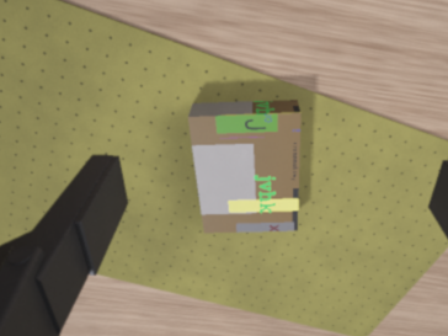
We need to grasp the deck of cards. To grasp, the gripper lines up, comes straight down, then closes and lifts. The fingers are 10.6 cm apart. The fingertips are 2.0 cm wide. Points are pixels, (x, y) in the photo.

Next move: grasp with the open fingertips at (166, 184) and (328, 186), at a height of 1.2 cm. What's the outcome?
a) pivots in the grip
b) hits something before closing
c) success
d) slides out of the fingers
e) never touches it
c
